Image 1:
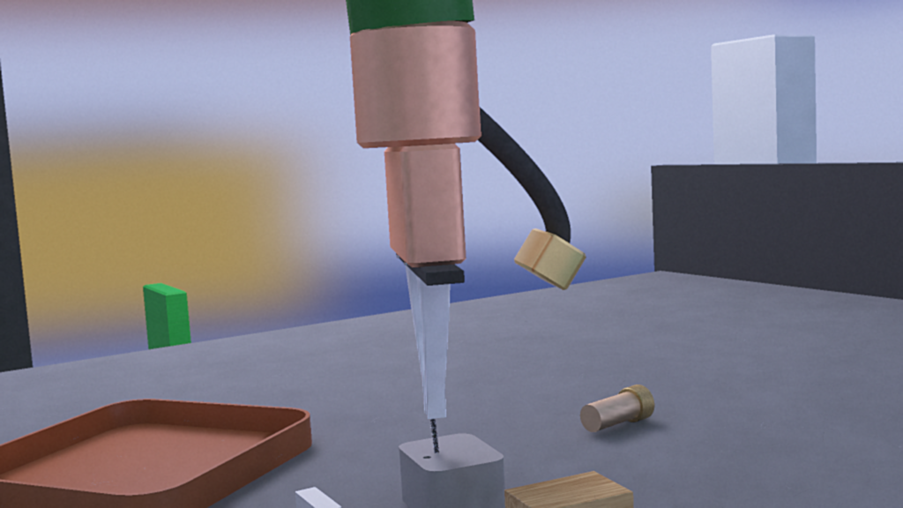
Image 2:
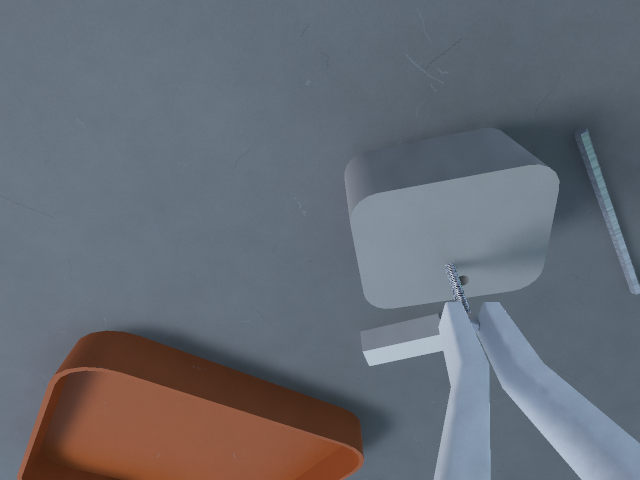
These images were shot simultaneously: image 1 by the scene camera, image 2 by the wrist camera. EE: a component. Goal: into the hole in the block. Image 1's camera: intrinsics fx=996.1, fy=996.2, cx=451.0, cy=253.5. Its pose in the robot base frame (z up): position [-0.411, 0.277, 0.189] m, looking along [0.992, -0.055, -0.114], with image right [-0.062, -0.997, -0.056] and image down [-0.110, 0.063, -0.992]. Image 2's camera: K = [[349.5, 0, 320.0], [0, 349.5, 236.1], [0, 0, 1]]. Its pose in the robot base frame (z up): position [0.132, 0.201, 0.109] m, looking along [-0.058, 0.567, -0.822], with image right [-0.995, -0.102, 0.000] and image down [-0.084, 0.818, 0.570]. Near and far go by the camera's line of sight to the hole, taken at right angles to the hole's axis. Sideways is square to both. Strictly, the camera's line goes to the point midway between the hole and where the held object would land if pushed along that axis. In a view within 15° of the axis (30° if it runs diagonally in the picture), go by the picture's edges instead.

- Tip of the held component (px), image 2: [449, 266]
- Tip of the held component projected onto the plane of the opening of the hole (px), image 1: [436, 453]
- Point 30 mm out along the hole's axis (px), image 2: [504, 367]
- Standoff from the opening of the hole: 0.3 mm
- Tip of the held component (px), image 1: [436, 452]
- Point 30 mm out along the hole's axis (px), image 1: [423, 400]
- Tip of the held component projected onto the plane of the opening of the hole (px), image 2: [449, 266]
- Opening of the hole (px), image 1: [427, 457]
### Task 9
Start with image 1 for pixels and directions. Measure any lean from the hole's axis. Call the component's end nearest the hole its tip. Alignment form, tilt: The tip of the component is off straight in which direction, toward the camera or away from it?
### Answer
The tip is off straight by 4° toward the camera.
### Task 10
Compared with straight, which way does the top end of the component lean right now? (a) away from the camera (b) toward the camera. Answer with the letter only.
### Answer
a
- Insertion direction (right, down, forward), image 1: [0.06, 0.99, 0.11]
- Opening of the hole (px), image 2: [462, 280]
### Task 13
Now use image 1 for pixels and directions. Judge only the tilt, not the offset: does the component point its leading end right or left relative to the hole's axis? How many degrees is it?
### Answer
Right, 3°
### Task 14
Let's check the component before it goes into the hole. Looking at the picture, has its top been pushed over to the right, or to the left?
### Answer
Left
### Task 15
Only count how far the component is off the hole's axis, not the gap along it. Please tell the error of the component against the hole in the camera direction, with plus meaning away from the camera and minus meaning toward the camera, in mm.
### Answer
+5.7 mm
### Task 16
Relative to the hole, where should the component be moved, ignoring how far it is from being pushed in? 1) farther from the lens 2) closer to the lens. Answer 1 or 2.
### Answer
2
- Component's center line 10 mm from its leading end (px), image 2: [457, 291]
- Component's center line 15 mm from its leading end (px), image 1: [433, 424]
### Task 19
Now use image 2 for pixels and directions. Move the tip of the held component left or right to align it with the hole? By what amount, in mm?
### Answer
Right, 1.4 mm
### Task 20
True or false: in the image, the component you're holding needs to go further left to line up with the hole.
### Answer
False
